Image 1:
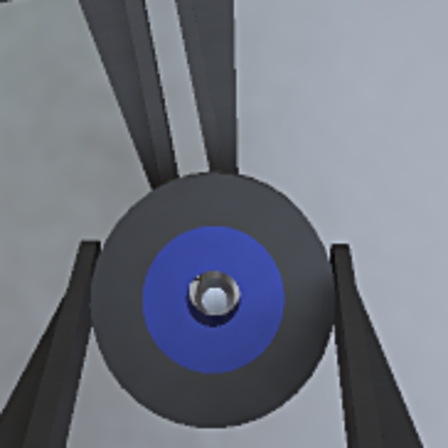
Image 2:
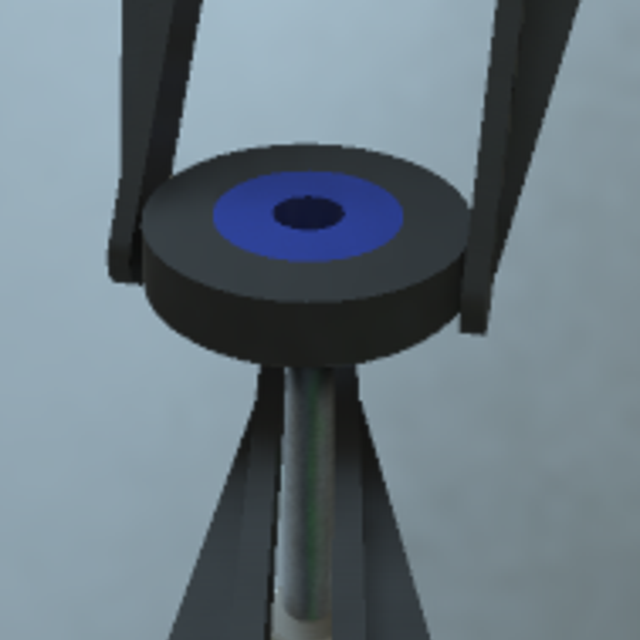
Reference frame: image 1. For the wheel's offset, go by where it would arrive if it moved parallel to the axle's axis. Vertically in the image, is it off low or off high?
High
